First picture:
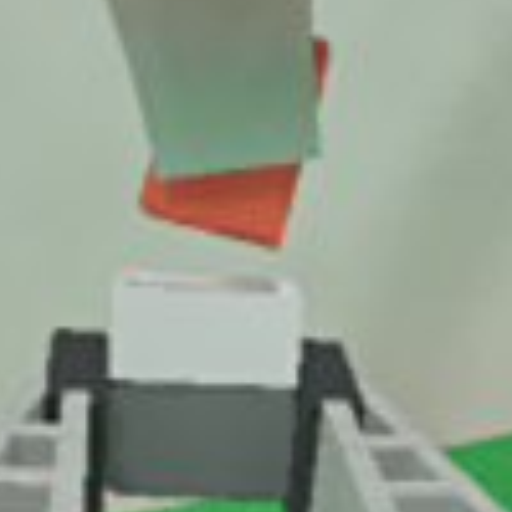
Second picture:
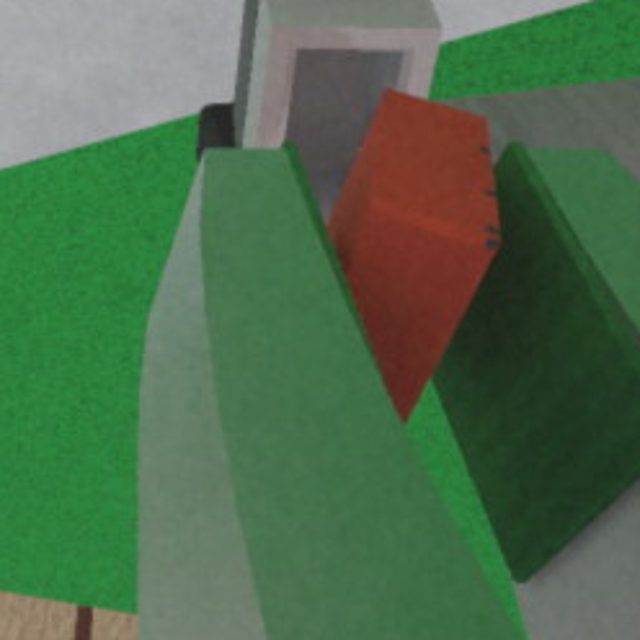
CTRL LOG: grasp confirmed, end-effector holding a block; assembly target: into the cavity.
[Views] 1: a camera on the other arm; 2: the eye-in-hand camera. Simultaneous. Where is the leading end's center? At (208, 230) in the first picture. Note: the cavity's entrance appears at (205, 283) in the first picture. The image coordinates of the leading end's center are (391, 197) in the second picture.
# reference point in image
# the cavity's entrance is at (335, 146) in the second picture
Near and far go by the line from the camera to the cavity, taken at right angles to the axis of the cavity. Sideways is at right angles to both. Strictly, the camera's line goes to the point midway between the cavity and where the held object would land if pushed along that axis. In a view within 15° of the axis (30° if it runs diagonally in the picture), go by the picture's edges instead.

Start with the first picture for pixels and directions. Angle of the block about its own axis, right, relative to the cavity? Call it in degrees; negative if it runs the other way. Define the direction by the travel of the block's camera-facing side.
-12.7
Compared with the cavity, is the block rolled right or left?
left
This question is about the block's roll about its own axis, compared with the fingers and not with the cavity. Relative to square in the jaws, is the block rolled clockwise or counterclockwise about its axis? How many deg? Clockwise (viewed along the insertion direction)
clockwise, 11.2°
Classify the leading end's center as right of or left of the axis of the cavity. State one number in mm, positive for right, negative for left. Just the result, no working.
0
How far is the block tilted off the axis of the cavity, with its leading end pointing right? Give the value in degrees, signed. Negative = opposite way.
-12.3
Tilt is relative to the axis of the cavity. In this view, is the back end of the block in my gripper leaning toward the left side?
No
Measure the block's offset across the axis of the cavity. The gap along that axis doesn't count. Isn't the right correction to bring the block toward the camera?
No
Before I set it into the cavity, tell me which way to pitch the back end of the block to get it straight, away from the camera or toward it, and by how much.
Toward the camera by 13.2°
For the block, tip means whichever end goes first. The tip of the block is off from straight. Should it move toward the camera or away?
away
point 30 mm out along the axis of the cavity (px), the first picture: (220, 14)
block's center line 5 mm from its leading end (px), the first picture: (220, 186)
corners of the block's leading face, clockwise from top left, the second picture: (391, 94), (475, 120), (391, 294), (315, 267)
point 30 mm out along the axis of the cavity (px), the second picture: (394, 429)
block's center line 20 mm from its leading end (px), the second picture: (378, 317)
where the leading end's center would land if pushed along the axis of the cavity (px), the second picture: (378, 150)
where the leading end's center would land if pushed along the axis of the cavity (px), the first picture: (205, 288)
